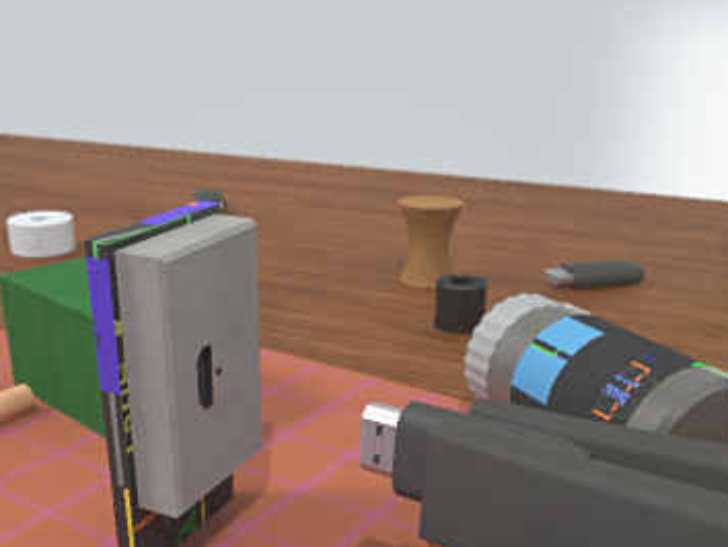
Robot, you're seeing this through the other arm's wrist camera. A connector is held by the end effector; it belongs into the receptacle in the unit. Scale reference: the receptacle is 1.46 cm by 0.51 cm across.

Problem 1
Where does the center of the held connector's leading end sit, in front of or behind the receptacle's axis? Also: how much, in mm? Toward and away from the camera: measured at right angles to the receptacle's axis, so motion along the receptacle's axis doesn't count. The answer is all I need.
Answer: in front, 4.1 mm
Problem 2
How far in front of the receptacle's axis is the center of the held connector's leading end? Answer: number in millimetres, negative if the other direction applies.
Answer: +4.1
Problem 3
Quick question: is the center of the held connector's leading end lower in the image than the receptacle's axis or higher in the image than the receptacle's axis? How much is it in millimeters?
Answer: lower, 4.9 mm
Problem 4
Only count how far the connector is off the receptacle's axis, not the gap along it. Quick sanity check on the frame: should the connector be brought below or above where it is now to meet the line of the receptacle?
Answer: Above
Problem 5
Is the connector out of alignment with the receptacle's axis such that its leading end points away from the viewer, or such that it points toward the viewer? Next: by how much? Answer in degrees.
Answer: away, 5.7°
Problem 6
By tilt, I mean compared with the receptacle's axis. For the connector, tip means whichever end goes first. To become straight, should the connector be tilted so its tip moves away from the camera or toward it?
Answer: It should be tilted so its tip moves toward the camera.
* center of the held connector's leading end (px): [365, 436]
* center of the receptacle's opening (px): [205, 378]
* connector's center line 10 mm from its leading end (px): [408, 449]
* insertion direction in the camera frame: [-0.90, -0.18, 0.41]
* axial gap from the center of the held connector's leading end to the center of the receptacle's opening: 42.4 mm
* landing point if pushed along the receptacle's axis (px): [190, 398]
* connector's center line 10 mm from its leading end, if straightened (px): [410, 447]
